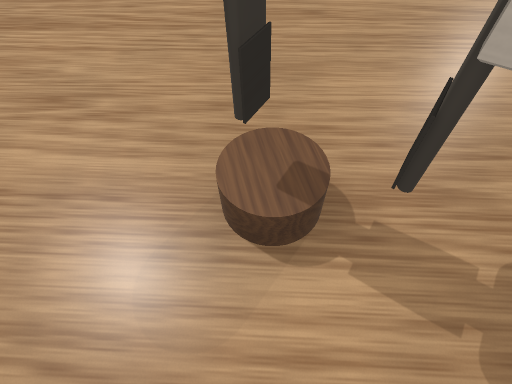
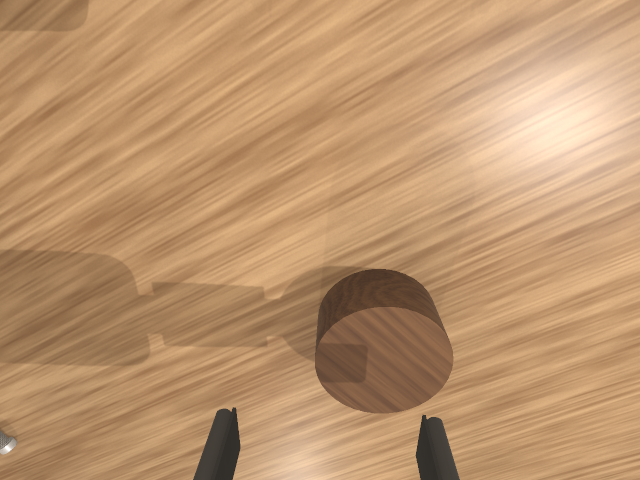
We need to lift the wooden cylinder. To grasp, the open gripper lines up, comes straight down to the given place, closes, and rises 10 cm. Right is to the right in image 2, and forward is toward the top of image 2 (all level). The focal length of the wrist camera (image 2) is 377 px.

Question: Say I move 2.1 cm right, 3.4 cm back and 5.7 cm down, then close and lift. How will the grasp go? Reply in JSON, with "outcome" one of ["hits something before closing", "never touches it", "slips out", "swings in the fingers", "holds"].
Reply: {"outcome": "slips out"}

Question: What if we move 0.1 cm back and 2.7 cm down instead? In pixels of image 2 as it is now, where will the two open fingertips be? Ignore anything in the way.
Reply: (253, 375) and (405, 380)

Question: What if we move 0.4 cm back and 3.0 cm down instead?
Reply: (255, 375) and (404, 380)
